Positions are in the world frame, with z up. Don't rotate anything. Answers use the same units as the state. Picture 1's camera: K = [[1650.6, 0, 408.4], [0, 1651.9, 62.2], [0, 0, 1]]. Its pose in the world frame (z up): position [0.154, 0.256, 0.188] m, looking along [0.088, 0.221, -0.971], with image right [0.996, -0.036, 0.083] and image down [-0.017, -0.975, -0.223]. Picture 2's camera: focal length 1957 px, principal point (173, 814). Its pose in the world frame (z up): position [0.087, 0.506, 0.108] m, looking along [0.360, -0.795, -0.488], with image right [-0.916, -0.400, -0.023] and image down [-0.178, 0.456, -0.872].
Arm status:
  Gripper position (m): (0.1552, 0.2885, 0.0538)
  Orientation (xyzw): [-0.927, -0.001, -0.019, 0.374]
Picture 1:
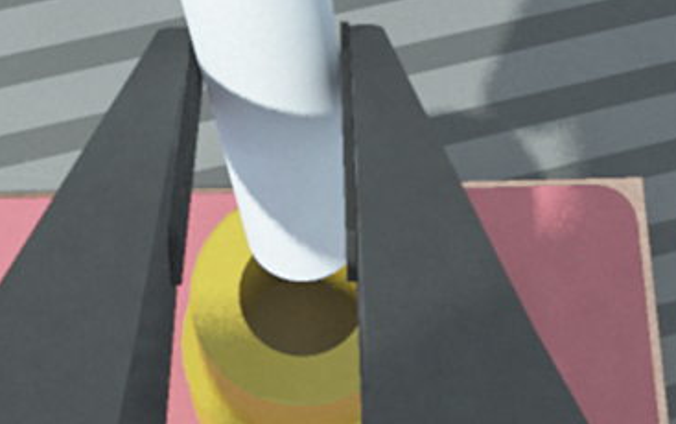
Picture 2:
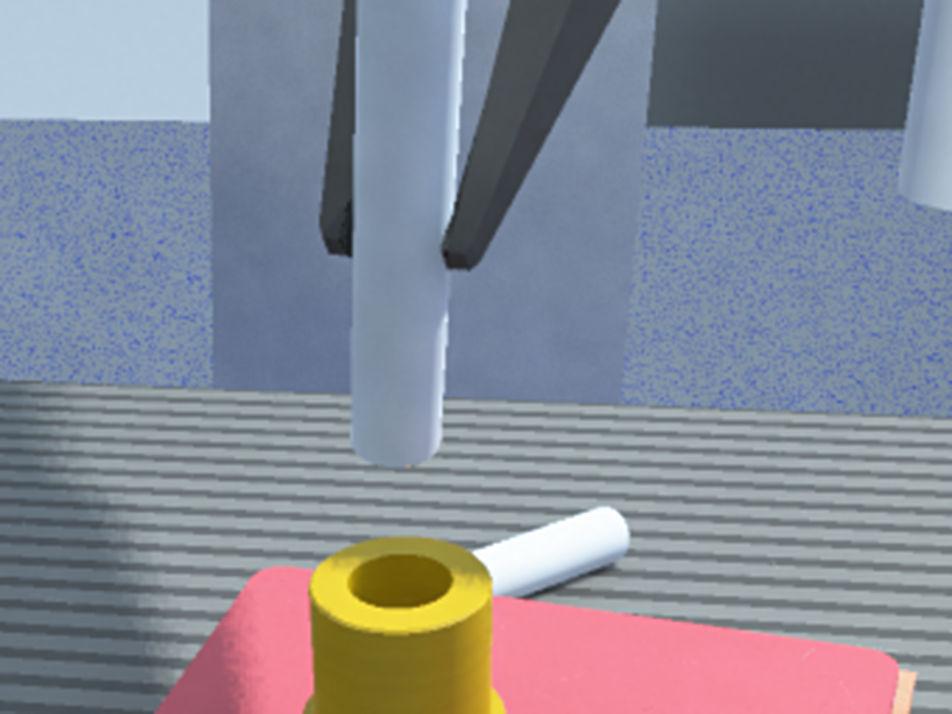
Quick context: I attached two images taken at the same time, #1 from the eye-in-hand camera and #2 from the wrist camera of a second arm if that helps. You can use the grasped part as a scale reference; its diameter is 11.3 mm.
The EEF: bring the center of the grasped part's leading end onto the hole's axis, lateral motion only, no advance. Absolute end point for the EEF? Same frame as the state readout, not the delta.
(0.1552, 0.2877, 0.0539)
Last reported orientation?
[-0.927, -0.001, -0.019, 0.374]
